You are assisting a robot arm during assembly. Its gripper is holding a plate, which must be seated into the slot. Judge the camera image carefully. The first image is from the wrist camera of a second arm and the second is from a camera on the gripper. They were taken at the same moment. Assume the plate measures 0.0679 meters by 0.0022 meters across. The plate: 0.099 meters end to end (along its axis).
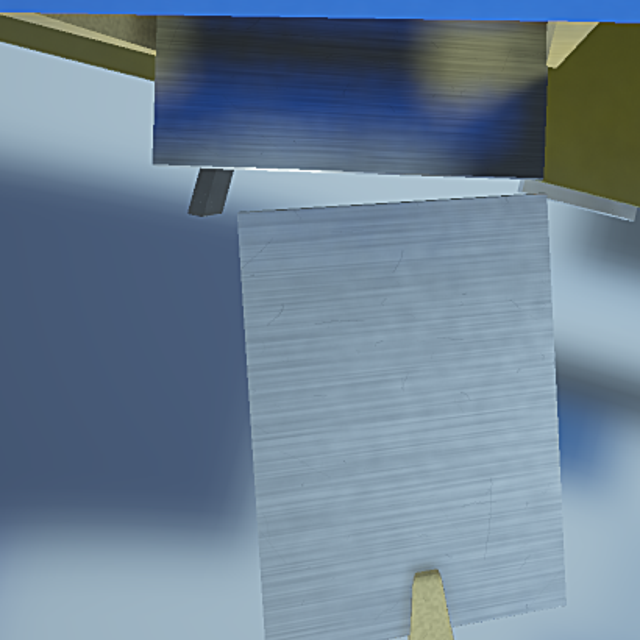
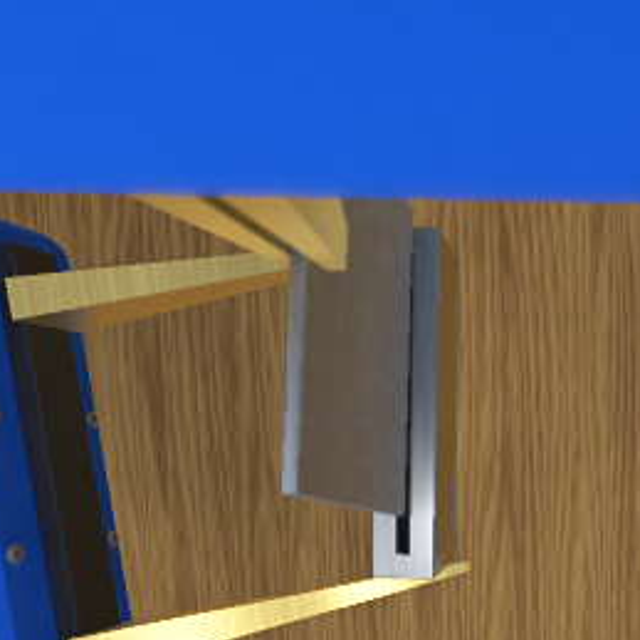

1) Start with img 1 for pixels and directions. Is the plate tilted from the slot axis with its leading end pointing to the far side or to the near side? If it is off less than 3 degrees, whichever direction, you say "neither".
neither
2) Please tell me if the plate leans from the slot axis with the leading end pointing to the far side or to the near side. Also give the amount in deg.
1 degree to the near side
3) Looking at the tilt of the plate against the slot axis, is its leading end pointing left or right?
left
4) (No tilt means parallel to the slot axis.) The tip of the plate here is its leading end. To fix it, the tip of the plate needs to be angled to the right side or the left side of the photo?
It needs to be angled to the right side.
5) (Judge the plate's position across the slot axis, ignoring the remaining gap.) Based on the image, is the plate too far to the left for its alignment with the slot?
No
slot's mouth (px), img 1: (360, 173)
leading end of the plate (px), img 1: (399, 202)
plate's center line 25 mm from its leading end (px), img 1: (405, 312)
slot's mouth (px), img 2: (404, 402)
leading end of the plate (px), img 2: (403, 362)
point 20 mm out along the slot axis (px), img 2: (390, 398)
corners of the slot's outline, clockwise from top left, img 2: (401, 254), (412, 254), (408, 551), (397, 551)
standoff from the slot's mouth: 6 mm
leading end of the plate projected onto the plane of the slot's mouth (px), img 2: (408, 364)
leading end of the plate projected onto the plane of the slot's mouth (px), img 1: (400, 174)
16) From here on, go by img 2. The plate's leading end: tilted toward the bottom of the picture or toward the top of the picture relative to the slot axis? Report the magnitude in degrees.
5 degrees down
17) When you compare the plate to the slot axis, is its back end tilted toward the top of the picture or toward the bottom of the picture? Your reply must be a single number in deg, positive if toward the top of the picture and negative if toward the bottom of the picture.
5
